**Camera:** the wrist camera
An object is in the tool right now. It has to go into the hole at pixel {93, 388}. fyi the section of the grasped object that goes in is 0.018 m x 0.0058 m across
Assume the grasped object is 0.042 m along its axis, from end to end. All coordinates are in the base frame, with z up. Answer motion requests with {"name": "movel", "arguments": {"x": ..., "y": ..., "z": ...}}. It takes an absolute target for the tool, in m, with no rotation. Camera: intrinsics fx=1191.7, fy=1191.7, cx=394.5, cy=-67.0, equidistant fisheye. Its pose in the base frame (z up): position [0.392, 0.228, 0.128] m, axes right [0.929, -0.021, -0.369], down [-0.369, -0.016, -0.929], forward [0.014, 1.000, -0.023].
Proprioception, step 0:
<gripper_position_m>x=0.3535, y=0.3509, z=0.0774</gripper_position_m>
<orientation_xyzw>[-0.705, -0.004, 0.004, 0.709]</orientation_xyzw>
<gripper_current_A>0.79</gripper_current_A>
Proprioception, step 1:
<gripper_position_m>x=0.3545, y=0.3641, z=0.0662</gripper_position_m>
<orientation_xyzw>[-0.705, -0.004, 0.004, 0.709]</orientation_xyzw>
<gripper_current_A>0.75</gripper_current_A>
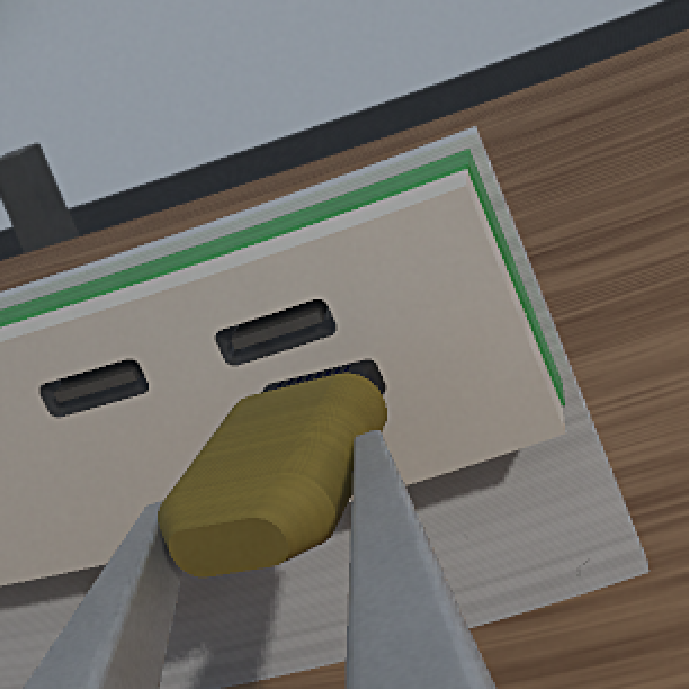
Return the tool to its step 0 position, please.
{"name": "movel", "arguments": {"x": 0.3535, "y": 0.3509, "z": 0.0774}}

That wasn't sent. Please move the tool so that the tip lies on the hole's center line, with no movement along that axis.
{"name": "movel", "arguments": {"x": 0.3172, "y": 0.3678, "z": 0.0739}}
